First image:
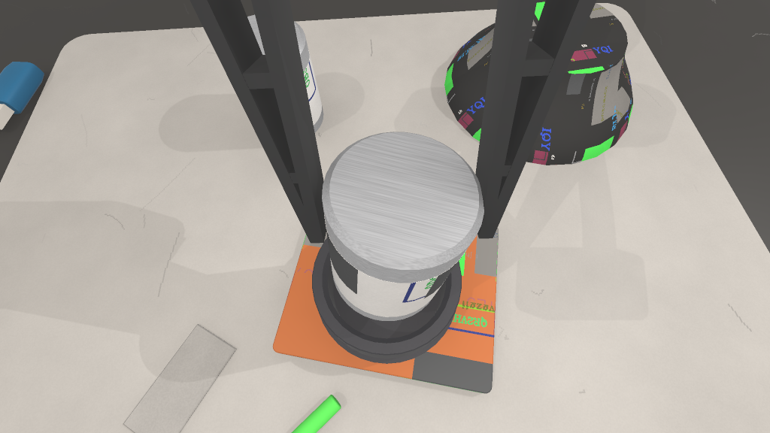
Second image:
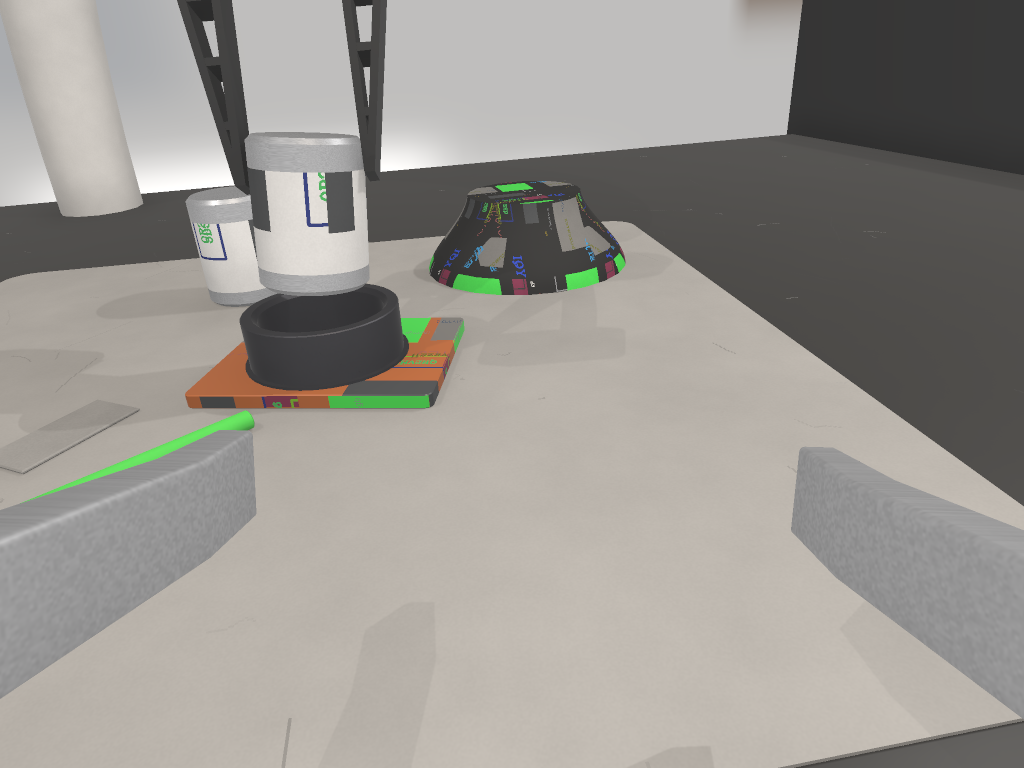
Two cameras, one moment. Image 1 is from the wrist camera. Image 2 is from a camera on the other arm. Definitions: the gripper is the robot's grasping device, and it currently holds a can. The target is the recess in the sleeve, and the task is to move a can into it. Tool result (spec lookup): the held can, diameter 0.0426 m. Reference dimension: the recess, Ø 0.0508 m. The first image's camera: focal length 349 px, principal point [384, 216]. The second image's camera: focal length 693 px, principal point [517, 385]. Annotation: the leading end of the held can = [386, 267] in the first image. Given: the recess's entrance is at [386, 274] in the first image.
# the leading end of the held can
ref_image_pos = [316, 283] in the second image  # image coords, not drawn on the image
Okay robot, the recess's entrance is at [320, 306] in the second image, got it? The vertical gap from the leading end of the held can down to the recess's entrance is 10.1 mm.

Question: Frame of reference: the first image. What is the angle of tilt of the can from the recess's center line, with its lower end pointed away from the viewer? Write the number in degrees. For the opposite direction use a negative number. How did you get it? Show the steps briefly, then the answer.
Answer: If it were straight, the can would be seen about 17° from end-on
It's seen about 21° from end-on
Its tail end leans 21 - 17 = 4° away from the viewer, so its lower end points toward the viewer
So: -4

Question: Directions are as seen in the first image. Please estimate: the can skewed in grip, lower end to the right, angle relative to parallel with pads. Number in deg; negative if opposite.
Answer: -8

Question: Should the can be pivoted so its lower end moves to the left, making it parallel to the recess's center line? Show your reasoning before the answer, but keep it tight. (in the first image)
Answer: Lower end at [386, 267]
50 mm back along its center line: [402, 202]
If it were straight, that would be at [385, 212]
The difference has a component of 16.9 px to the right
At about 3.7 px/mm, that's 16.9 / 3.7 = 4.6 mm
Its tail end leans asin(4.6 / 50) = 5° that way, so its lower end points to the left
So: No

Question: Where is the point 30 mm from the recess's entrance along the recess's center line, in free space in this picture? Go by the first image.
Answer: [386, 250]

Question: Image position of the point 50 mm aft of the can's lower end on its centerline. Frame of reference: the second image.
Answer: [306, 153]

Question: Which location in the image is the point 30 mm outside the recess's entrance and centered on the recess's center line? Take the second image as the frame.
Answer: [307, 234]

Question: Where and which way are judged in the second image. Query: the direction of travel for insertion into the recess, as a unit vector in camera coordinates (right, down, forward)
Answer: [0.05, 0.89, 0.45]

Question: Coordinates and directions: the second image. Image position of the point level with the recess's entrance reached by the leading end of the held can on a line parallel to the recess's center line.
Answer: [320, 306]

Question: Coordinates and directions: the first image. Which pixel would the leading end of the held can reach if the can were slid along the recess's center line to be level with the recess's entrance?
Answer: [386, 274]

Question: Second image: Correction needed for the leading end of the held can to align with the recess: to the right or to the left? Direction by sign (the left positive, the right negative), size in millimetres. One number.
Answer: 0.0

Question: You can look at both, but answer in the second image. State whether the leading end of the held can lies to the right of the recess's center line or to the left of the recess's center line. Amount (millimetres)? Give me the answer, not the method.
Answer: 0.0 mm
